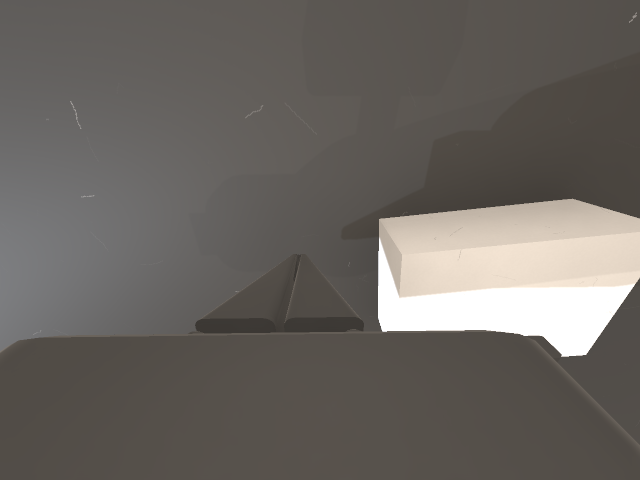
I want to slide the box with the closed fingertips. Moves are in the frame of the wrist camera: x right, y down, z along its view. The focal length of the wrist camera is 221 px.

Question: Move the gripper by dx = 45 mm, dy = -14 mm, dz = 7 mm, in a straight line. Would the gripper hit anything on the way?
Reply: Yes

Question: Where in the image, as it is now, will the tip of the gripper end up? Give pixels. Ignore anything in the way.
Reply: [387, 231]

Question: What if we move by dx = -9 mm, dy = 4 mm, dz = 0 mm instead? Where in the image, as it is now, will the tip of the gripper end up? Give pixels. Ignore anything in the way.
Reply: [280, 267]
